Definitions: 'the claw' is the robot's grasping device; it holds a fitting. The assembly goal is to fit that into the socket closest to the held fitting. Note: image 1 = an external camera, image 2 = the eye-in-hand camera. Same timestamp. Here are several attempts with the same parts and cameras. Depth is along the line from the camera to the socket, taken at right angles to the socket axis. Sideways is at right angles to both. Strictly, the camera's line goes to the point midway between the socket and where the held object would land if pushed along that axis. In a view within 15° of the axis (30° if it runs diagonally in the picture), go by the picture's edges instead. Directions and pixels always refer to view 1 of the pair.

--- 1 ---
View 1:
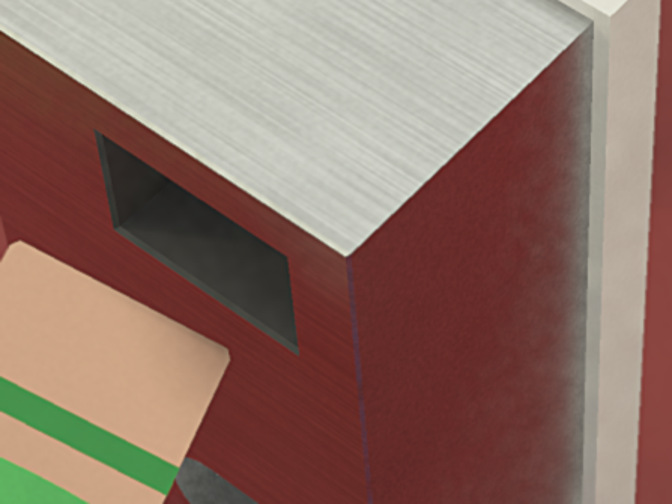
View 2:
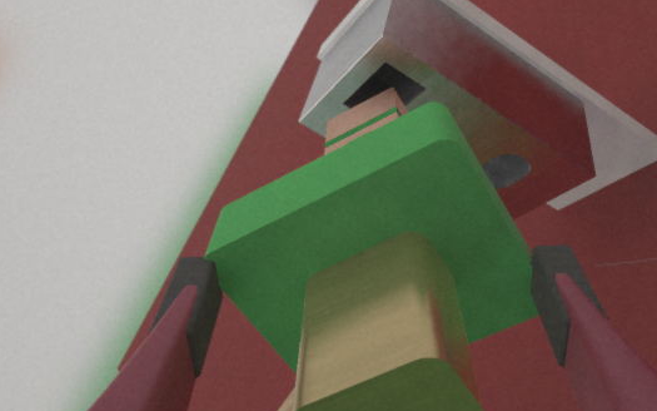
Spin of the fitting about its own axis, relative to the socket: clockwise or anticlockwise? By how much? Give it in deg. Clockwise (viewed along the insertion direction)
Clockwise, 24°
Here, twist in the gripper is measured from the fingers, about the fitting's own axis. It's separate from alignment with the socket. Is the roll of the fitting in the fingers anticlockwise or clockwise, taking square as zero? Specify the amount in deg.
Anticlockwise, 28°
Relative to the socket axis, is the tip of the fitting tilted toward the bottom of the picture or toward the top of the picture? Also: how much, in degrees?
Up, 18°
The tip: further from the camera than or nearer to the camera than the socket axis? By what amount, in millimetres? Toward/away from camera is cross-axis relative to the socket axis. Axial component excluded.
Nearer, 4 mm
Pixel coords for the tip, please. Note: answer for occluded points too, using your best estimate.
(105, 325)
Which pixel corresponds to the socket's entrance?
(196, 242)
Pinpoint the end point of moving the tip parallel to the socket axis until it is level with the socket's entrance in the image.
(207, 232)

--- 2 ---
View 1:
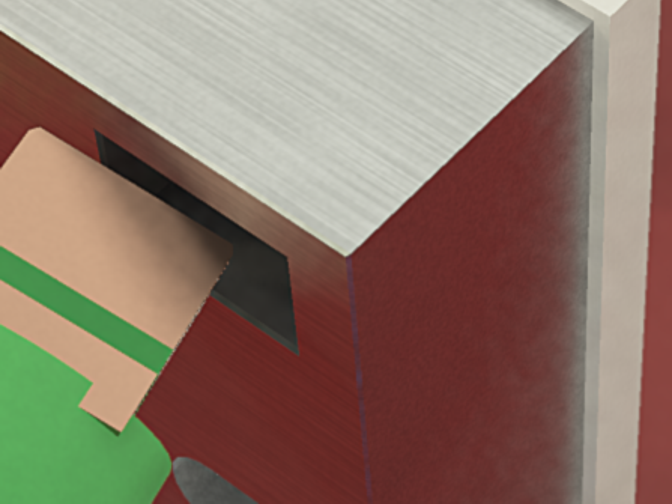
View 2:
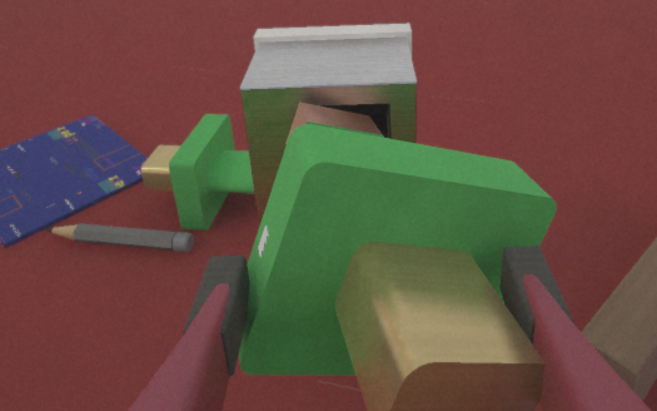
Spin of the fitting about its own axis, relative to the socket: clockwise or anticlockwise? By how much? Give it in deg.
Clockwise, 22°
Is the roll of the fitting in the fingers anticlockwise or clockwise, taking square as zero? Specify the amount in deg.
Clockwise, 22°
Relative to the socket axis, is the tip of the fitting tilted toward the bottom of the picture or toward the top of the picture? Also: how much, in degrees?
Up, 12°
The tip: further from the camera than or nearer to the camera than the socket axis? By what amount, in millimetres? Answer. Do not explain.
Further, 1 mm
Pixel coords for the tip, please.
(119, 218)
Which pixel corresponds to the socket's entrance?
(196, 242)
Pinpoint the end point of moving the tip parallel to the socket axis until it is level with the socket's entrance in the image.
(145, 195)

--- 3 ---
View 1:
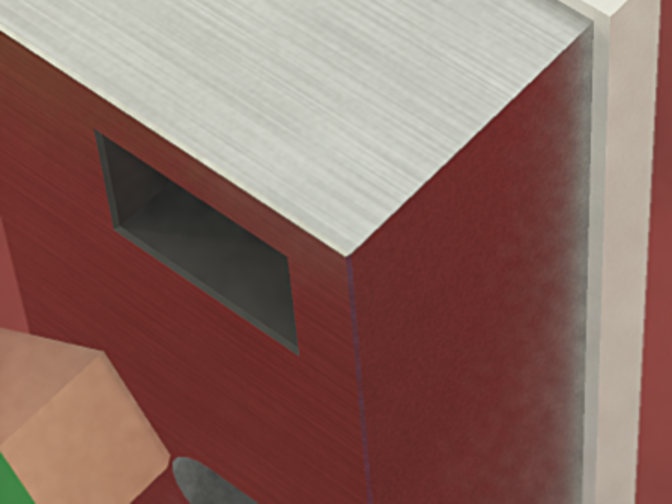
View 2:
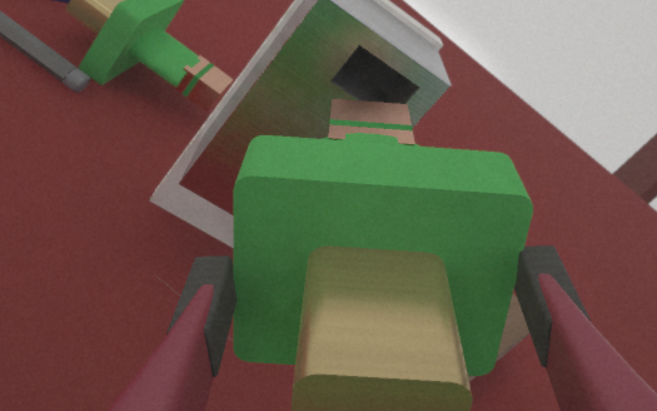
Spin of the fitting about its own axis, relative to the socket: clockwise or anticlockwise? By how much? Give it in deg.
Anticlockwise, 32°
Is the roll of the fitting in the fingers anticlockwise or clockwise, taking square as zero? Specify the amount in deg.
Clockwise, 7°
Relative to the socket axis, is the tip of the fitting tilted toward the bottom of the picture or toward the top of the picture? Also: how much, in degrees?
0°
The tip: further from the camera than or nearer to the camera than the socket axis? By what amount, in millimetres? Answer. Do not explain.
Further, 4 mm
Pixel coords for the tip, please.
(75, 388)
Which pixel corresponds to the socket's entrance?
(196, 242)
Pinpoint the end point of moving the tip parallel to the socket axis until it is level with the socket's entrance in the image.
(202, 271)

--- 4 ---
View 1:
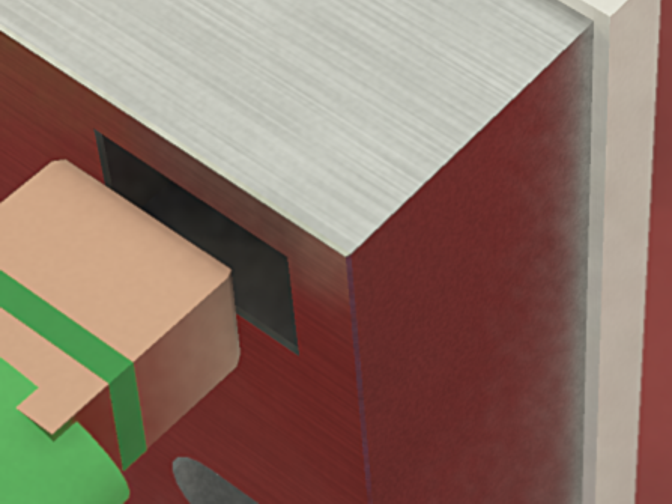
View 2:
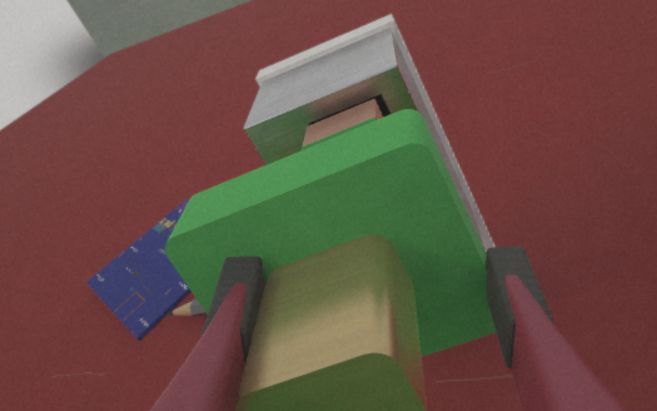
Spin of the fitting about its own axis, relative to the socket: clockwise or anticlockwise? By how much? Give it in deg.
Anticlockwise, 1°
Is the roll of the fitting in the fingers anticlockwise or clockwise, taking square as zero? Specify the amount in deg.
Anticlockwise, 23°
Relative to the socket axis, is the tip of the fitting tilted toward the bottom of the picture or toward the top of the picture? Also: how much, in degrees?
Down, 1°
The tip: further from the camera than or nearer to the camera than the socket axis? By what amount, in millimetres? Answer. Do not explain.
Nearer, 3 mm
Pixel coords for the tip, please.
(152, 256)
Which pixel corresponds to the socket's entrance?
(196, 242)
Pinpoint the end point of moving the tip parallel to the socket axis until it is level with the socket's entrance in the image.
(192, 221)

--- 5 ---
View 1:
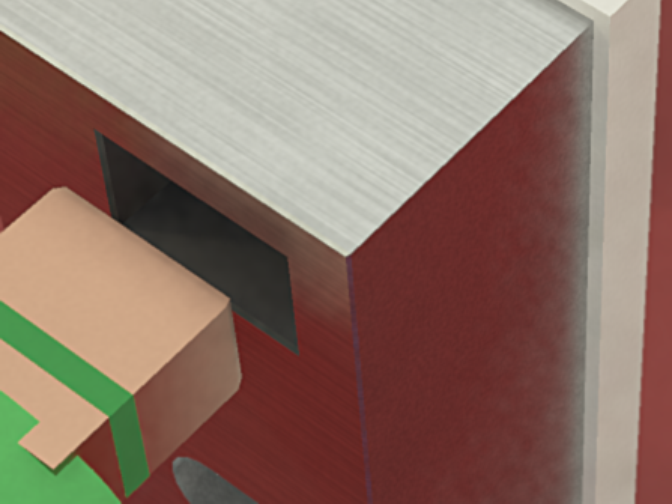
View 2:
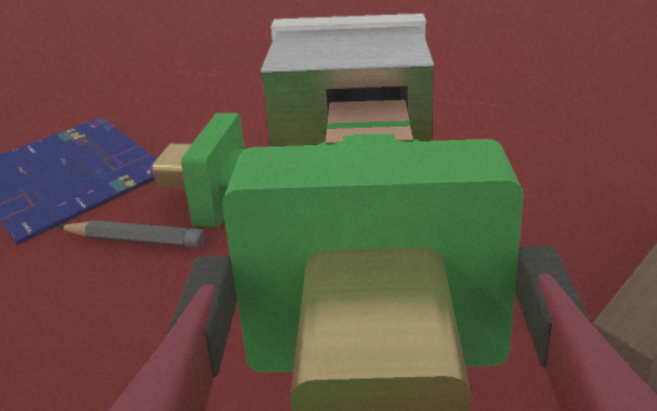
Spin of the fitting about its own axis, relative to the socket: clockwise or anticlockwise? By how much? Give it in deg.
0°
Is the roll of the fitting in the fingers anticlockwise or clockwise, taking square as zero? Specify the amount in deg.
0°
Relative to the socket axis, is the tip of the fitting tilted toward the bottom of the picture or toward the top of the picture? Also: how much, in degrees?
0°
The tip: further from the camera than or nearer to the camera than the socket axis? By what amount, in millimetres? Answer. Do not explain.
0 mm
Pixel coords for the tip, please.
(153, 282)
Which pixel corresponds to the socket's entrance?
(196, 242)
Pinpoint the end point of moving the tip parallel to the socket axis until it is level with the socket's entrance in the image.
(196, 242)

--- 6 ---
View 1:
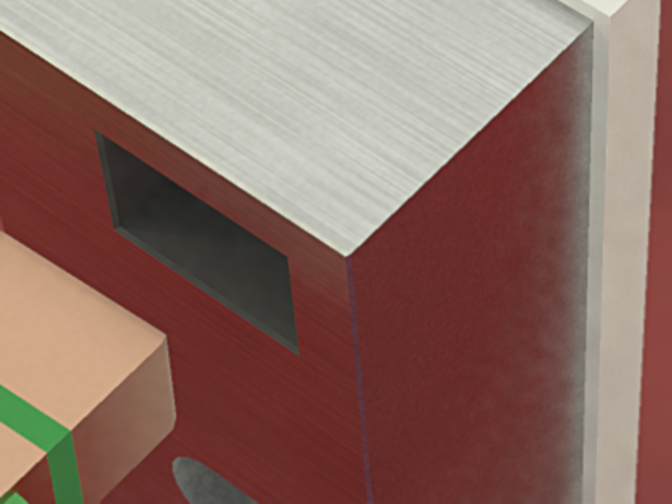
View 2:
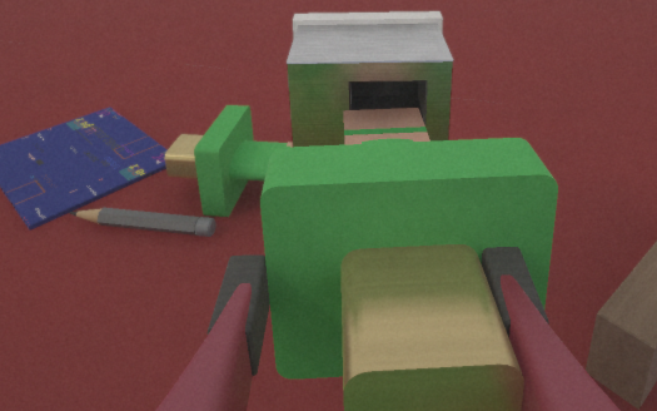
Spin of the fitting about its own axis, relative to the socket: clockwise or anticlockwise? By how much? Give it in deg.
0°
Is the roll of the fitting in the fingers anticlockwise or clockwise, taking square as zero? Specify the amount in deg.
Clockwise, 1°
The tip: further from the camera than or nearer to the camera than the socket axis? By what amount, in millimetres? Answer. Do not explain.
Further, 3 mm
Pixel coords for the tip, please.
(86, 322)
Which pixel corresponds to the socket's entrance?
(196, 242)
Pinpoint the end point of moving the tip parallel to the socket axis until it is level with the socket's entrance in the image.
(177, 240)
